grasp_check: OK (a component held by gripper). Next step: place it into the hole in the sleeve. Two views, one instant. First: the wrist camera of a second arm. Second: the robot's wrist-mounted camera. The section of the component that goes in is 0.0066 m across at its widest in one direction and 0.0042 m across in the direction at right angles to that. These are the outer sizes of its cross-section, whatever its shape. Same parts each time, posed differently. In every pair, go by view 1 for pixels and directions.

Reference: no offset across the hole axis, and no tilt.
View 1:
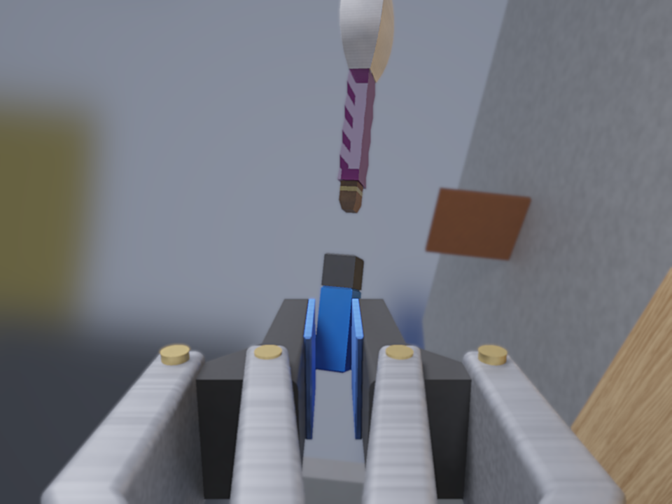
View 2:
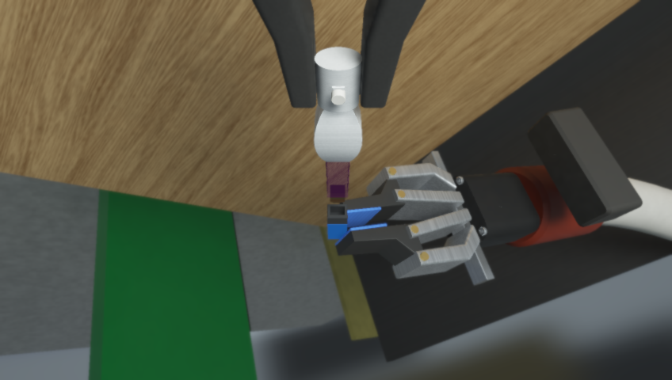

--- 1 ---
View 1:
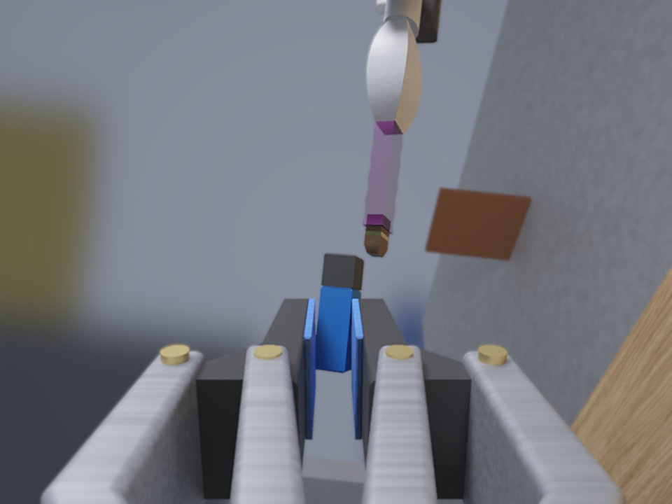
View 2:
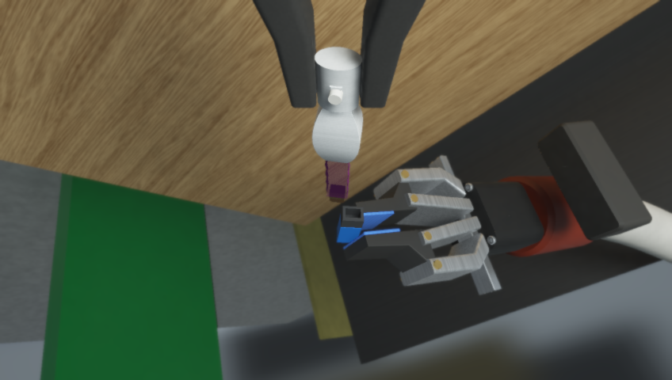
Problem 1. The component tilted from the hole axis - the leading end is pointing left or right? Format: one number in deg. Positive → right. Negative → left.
-1

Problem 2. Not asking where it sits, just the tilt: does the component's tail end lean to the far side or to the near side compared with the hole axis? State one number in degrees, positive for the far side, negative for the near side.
5

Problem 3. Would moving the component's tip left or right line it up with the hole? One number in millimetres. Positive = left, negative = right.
7.2

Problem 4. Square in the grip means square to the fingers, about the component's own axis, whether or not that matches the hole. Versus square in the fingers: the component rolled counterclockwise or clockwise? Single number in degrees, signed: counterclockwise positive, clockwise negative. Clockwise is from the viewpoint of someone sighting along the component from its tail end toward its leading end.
-8

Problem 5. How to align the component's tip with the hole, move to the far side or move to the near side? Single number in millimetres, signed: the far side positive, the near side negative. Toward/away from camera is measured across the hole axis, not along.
-5.9

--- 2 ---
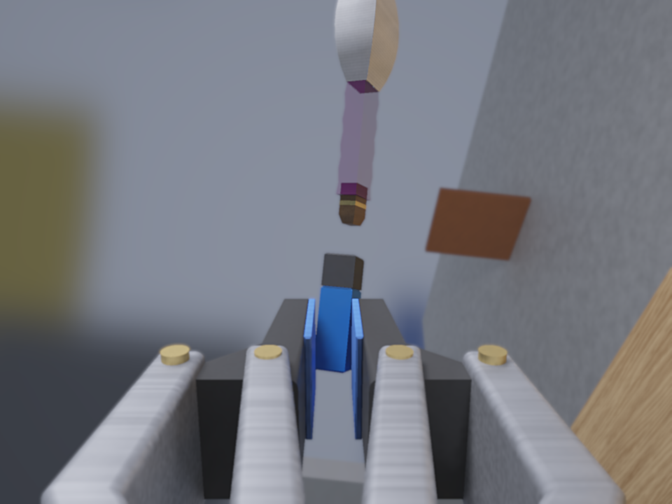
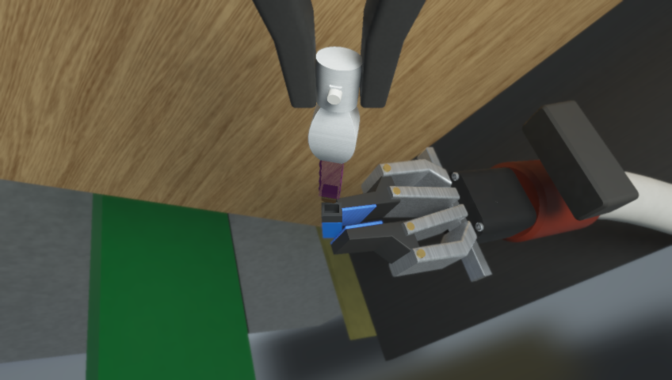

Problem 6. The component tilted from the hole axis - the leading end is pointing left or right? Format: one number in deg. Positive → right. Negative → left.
1

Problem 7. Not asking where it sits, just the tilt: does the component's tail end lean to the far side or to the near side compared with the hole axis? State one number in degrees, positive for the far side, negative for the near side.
-3

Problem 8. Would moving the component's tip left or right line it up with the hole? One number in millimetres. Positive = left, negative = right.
0.8

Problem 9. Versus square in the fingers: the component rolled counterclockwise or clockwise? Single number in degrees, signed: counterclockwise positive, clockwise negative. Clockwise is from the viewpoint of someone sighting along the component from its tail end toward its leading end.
-10

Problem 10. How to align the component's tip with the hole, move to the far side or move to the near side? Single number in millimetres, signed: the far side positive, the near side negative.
-0.9

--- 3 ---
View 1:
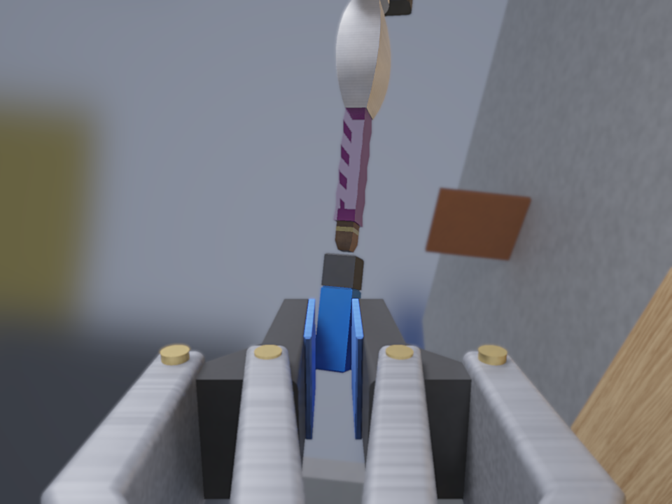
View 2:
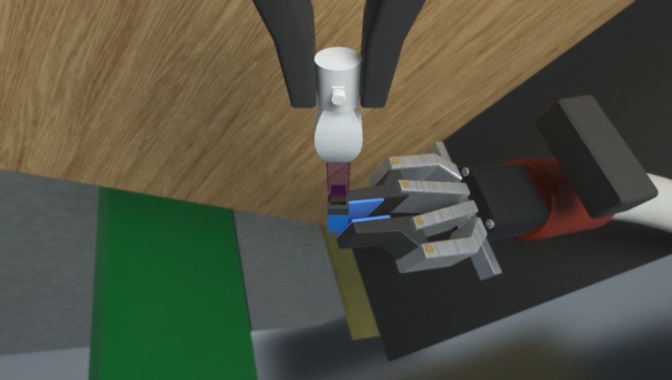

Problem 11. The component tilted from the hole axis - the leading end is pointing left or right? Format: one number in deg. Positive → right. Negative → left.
0

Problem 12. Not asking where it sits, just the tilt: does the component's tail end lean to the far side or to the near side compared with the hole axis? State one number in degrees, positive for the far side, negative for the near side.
0

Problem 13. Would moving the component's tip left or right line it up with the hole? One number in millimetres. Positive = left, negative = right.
0.0

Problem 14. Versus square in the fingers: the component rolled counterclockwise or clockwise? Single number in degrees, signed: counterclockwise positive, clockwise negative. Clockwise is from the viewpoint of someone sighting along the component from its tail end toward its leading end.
0

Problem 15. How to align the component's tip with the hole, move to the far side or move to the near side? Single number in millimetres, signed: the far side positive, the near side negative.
0.0

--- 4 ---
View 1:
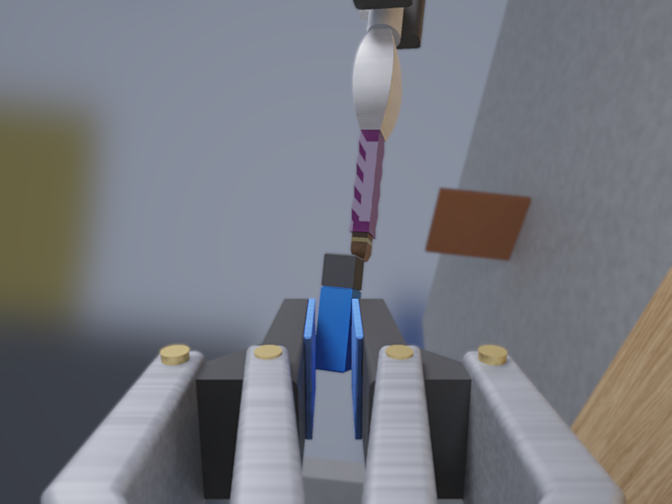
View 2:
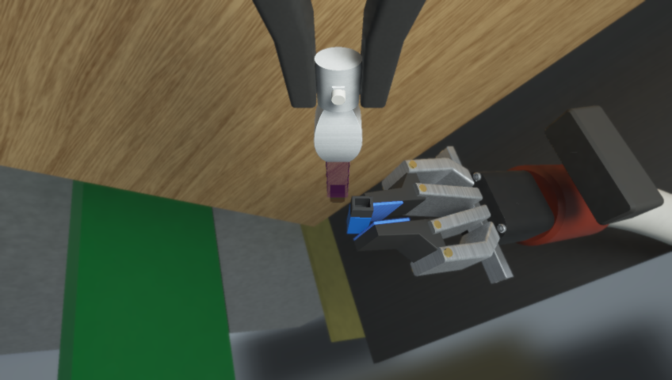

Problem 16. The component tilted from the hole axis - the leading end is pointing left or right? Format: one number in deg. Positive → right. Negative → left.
-1

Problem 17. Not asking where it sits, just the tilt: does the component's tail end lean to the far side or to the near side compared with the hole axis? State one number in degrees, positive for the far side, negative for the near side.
3

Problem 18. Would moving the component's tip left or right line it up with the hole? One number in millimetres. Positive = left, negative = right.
3.8

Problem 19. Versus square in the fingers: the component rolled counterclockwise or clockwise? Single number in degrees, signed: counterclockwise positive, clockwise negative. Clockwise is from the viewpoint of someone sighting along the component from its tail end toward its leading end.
0

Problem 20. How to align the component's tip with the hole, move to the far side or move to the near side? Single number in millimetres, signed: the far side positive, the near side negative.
-11.0

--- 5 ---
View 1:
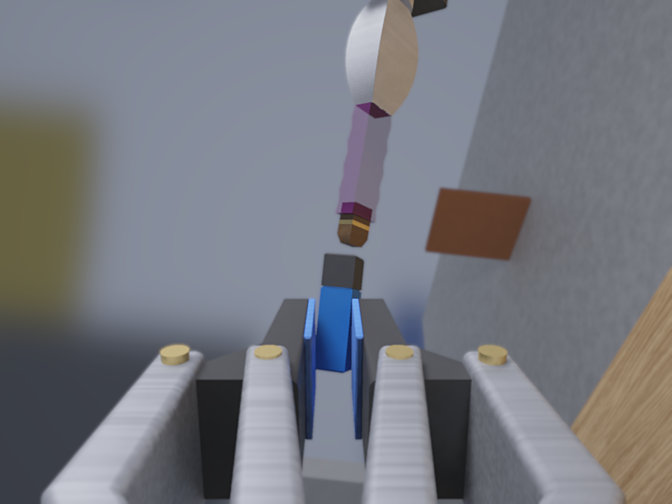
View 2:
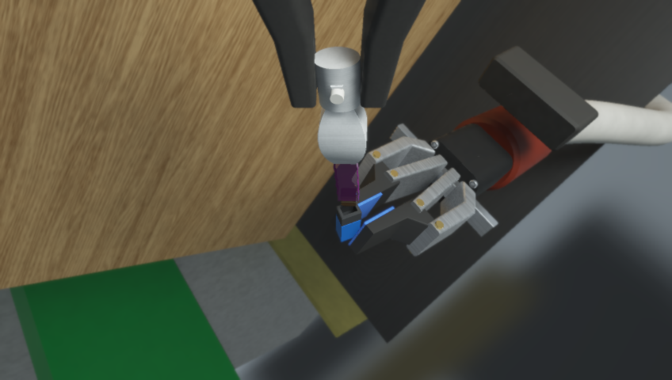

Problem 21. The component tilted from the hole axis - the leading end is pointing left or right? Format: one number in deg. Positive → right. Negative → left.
-4

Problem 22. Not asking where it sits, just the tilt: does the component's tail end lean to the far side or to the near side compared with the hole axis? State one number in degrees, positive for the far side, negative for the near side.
2

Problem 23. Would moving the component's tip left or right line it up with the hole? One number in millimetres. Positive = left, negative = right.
1.2

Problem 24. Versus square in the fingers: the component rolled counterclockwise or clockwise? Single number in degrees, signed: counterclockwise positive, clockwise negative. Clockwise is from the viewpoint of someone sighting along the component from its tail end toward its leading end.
-4

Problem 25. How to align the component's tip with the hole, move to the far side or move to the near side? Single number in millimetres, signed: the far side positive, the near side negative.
1.0
